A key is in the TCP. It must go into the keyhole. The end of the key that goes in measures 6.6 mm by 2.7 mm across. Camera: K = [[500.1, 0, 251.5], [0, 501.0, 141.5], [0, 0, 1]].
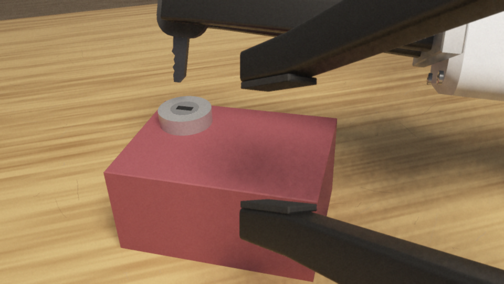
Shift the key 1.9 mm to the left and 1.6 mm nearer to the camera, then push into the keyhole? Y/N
No. That move goes the wrong way. Swing the key's tail end 11.9° to the left and 22.9° nearer to the camera, pivoting on its tip. Shift the key 1.9 mm to the right and 1.6 mm nearer to the camera. Then guide it straight in.
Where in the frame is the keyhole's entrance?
[184, 108]
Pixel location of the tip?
[177, 82]
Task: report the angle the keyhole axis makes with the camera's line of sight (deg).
62.0
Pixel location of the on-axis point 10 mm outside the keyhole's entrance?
[182, 87]
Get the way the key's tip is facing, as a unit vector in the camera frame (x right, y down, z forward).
[-0.11, 0.98, 0.14]
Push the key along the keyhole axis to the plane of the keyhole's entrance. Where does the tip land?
[180, 107]
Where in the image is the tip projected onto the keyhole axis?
[181, 83]
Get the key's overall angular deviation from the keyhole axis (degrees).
25.7
